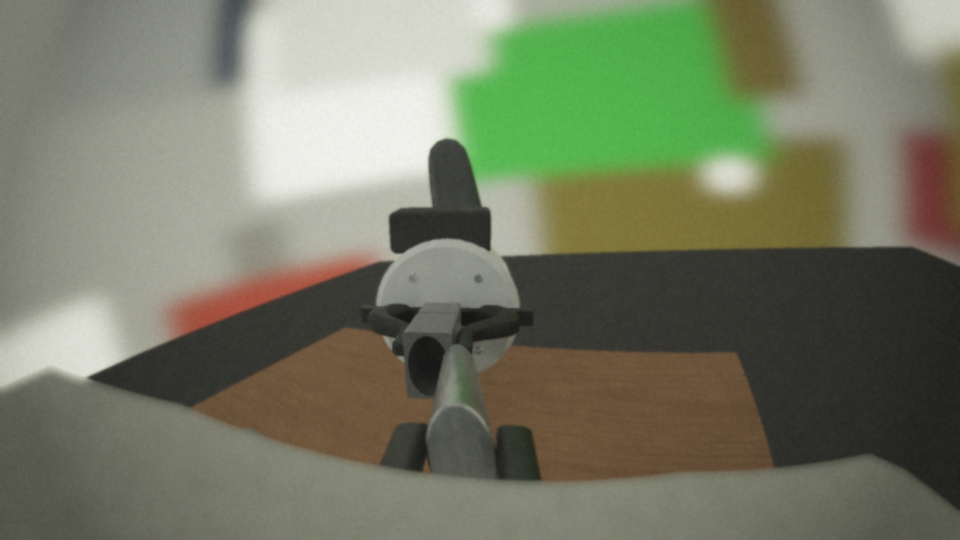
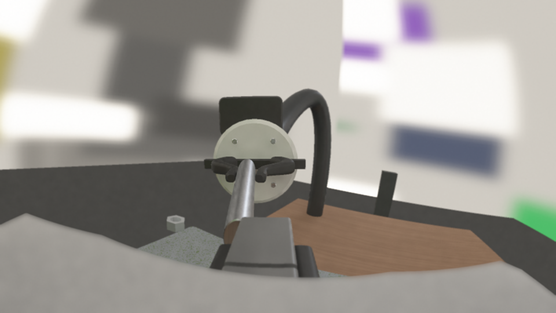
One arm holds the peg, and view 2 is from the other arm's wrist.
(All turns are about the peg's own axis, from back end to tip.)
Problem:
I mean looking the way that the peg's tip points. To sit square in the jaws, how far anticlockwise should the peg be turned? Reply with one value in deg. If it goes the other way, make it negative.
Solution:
-9
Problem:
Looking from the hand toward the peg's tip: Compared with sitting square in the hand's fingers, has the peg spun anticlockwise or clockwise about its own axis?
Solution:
anticlockwise
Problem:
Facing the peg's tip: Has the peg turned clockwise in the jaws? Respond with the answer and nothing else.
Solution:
yes
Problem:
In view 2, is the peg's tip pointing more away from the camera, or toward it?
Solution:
toward
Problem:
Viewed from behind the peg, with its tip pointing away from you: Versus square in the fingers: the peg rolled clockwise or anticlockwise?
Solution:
anticlockwise
